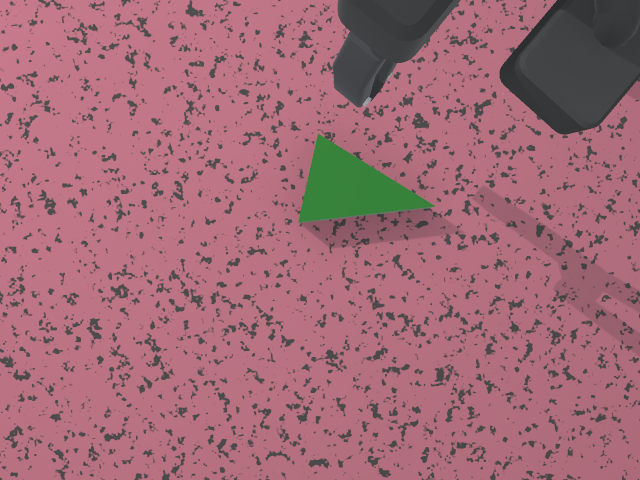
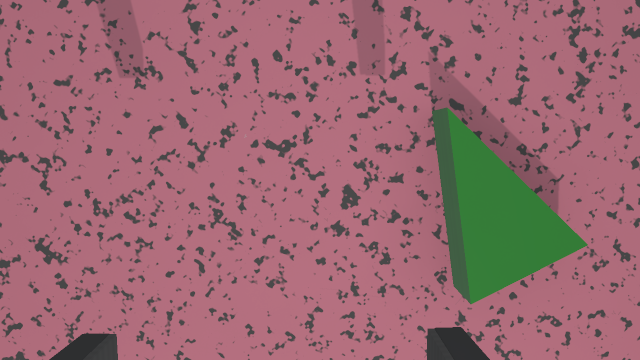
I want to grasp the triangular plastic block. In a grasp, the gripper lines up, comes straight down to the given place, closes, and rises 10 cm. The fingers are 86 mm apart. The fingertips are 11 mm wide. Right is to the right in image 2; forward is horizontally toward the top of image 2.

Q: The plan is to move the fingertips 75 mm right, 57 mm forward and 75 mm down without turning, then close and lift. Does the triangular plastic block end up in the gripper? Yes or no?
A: Yes

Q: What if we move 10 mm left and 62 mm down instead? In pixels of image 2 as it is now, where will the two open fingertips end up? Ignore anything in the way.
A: [161, 281] and [365, 277]

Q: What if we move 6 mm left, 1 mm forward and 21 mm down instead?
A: [127, 317] and [390, 313]
